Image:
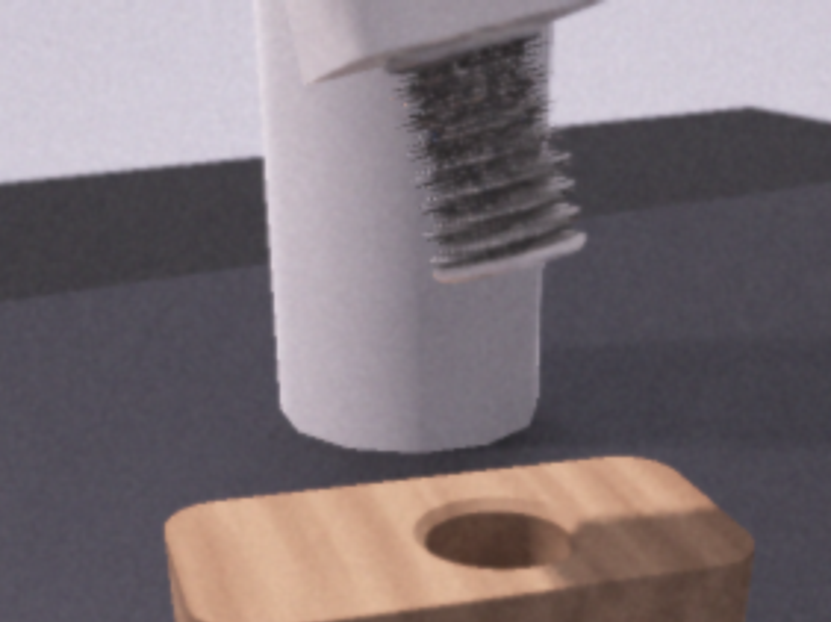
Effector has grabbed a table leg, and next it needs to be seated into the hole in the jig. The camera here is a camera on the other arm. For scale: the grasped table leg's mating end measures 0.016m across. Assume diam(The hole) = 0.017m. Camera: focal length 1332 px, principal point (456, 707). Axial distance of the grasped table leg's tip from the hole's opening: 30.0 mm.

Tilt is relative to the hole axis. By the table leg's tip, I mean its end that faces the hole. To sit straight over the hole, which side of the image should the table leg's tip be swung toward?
Left
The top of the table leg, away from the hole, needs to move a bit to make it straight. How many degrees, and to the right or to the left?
14° to the right
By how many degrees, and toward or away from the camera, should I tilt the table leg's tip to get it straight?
7 degrees, away from the camera.
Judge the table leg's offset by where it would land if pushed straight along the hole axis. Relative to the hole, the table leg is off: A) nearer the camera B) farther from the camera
A
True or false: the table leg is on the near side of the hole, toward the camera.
True
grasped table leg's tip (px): (510, 263)
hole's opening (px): (499, 531)
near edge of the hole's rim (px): (498, 564)
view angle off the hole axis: 65°
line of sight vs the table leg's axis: 84°
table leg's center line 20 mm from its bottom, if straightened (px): (517, 39)
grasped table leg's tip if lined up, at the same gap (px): (507, 258)
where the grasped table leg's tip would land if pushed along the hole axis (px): (502, 538)
